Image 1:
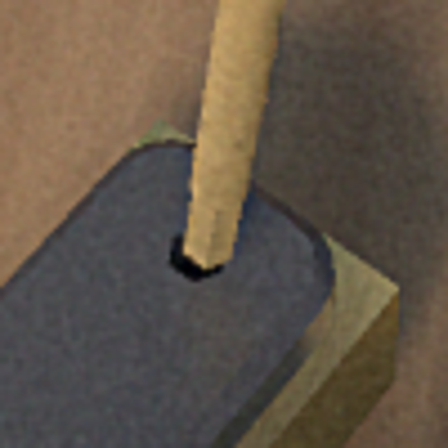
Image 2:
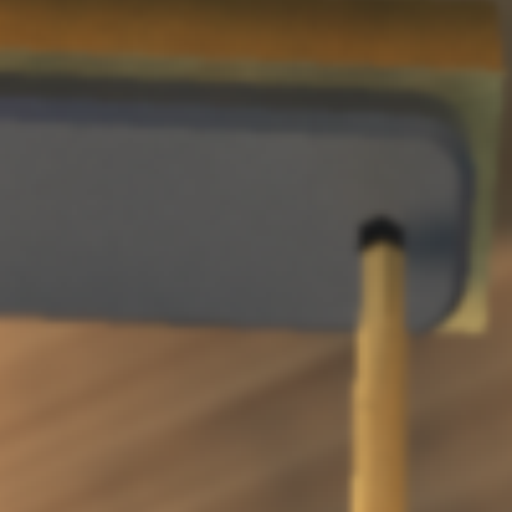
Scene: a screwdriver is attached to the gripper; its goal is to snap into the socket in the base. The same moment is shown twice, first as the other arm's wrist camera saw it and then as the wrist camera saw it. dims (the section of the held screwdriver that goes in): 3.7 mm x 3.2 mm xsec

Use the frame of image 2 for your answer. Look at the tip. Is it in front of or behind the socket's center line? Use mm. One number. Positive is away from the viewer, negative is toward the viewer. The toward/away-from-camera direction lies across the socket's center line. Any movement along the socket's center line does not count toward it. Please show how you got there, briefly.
Image 2: tip at (383, 262), socket at (380, 239)
Image 1: tip at (208, 244), socket at (197, 254)
Let g be the gap along the axis, d the offset away from image 2's camera, and s the offset to the right in image 2
s ≈ 0.2 mm
In image 2 it looks 1.7 mm out along the axis: 0.42 g + 0.91 d = 1.7
In image 1 it looks 0.6 mm out along the axis: 0.45 g - 0.59 d + 0.67 s = 0.6
Solving: g = 2.2 mm, d = 0.9 mm
Answer: 0.9
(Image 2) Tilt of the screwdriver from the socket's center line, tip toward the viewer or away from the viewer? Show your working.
If it were straight, the screwdriver would be seen about 25° from end-on
It's seen about 33° from end-on
Its back end leans 33 - 25 = 8° away from the viewer, so its tip points toward the viewer
Answer: Toward
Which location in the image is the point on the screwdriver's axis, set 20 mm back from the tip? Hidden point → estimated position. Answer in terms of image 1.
(231, 118)
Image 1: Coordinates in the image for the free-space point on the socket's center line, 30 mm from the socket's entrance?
(178, 19)
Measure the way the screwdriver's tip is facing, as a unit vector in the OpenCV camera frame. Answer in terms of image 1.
[-0.06, 0.57, 0.82]
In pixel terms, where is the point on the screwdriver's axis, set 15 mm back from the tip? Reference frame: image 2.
(382, 377)
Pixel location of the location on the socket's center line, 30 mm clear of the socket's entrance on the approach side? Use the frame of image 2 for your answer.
(380, 427)
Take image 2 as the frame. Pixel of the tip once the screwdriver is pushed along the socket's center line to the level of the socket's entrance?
(383, 250)
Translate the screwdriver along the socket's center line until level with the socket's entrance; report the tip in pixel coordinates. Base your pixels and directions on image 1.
(210, 258)
